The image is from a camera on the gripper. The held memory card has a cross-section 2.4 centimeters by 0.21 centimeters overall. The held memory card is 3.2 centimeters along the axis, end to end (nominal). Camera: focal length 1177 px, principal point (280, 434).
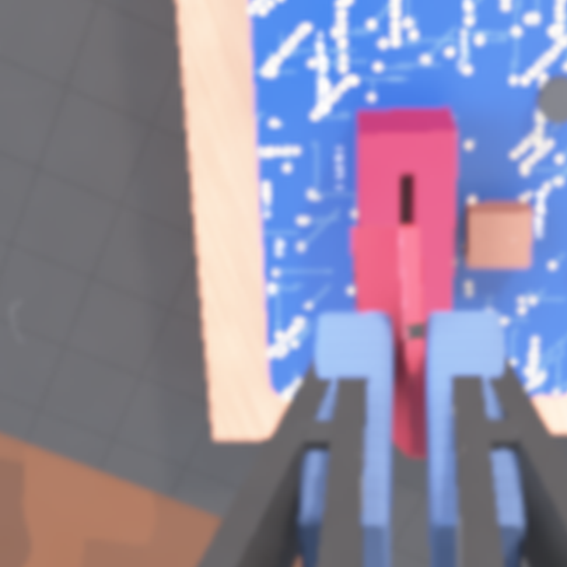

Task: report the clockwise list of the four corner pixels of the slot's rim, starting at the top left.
(399, 173), (415, 172), (412, 308), (398, 309)

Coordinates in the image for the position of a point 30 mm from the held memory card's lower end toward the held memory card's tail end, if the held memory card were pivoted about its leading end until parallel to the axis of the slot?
(373, 441)

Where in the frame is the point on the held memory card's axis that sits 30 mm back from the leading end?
(411, 342)

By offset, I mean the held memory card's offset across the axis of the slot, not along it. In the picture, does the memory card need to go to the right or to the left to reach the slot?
It needs to go to the right.

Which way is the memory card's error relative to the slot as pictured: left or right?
Left

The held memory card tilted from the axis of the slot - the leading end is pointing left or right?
left

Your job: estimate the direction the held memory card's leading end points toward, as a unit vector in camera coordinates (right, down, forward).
[-0.09, -0.17, 0.98]

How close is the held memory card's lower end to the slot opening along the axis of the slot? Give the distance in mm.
48.8 mm

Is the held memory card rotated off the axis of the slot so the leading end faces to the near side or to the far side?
far side

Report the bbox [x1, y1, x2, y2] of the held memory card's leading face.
[350, 226, 378, 412]

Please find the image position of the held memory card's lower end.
(364, 320)

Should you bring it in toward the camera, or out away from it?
Out away from it

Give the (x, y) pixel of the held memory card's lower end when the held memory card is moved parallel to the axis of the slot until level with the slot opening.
(355, 192)

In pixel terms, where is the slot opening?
(406, 243)

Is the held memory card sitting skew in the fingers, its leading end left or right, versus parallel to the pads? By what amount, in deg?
left, 12°
